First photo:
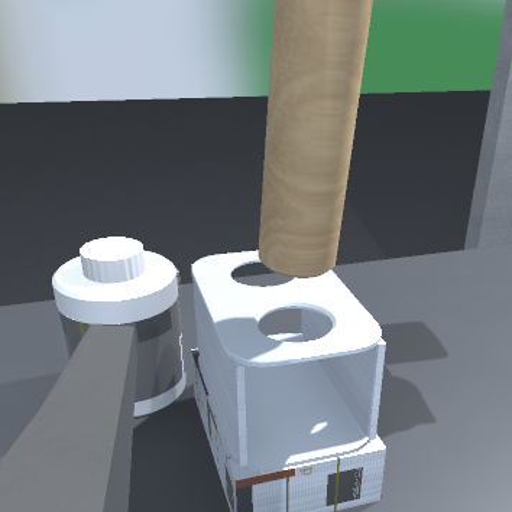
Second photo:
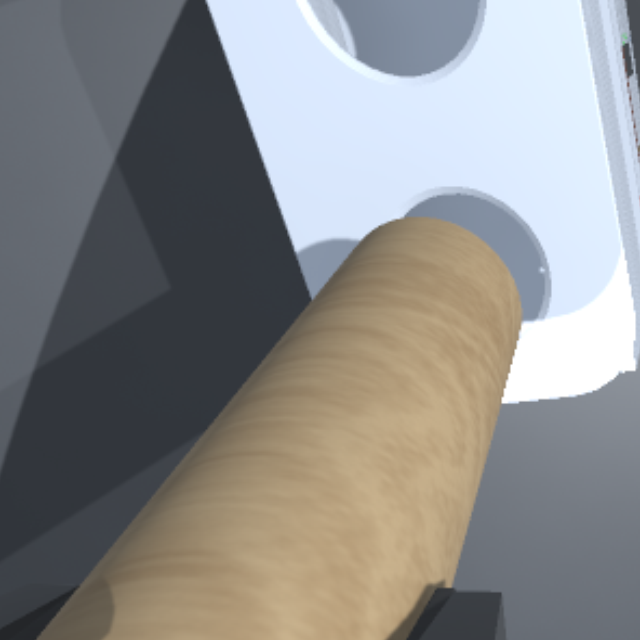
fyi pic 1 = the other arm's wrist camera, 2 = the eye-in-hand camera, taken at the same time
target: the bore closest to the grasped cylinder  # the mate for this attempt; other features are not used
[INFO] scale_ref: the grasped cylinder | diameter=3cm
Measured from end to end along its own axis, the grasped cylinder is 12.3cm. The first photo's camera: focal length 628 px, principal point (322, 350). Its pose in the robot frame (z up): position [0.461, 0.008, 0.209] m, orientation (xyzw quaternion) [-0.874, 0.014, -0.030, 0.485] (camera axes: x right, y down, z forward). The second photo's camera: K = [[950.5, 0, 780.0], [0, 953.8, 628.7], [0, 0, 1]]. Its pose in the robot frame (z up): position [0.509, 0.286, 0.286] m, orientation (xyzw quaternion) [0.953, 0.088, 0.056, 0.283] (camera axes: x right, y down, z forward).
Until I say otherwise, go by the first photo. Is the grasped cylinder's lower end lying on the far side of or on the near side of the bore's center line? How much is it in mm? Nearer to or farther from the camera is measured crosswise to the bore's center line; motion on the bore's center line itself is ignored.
Far side, 1.6 mm

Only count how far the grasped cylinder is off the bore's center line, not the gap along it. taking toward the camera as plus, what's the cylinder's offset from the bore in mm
-1.6 mm

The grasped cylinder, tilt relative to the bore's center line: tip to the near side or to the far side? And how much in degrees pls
Far side, 3°

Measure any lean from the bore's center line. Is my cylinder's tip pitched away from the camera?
Yes.

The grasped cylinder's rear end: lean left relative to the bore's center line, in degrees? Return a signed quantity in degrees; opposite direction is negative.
-4

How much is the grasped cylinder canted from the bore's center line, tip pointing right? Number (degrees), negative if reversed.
-4

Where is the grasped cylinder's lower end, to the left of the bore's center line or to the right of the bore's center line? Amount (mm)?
Right, 0.1 mm

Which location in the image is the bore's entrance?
(295, 321)

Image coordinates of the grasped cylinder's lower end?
(296, 262)

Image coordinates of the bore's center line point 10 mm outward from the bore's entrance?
(295, 299)

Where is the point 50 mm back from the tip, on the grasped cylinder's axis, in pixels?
(310, 131)

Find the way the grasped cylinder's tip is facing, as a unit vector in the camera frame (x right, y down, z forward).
[-0.12, 0.82, 0.57]

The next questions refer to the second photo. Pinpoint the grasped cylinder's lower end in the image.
(436, 302)

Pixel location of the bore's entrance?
(466, 277)

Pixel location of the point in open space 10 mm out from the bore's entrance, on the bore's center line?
(455, 289)

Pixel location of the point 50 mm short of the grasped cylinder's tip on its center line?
(375, 425)

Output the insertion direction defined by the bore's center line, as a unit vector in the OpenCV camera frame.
[-0.06, -0.55, 0.83]

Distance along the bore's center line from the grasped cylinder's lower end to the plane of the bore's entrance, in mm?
25.4 mm

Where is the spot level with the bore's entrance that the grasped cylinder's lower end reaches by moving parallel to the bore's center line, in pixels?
(467, 269)

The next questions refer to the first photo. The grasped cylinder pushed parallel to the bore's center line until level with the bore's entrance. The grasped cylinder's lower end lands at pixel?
(295, 319)
